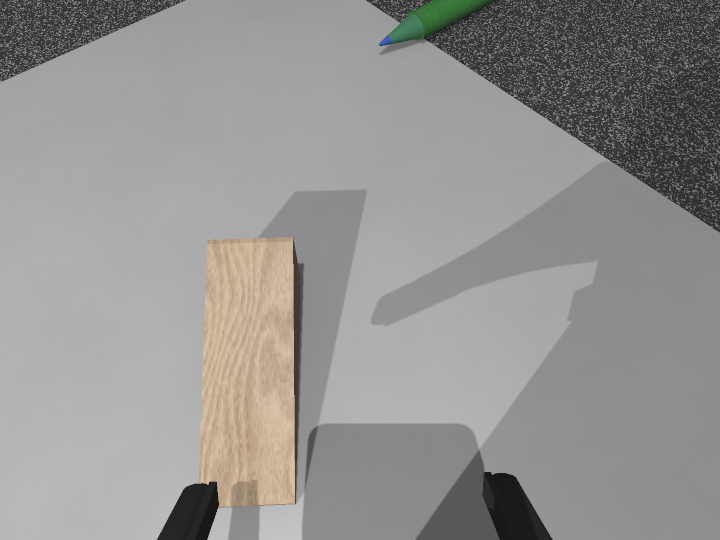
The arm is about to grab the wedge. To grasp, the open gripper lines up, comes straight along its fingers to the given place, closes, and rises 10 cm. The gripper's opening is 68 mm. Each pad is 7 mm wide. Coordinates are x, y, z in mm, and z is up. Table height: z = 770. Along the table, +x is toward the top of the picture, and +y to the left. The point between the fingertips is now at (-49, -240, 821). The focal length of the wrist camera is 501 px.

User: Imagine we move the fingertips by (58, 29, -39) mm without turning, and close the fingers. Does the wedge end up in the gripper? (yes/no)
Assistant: yes

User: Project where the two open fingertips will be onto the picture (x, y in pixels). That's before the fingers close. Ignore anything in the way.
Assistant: (189, 339) and (367, 335)

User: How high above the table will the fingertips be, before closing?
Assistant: 12 mm

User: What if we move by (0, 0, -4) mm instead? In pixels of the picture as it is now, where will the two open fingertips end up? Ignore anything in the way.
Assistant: (221, 494) and (479, 485)
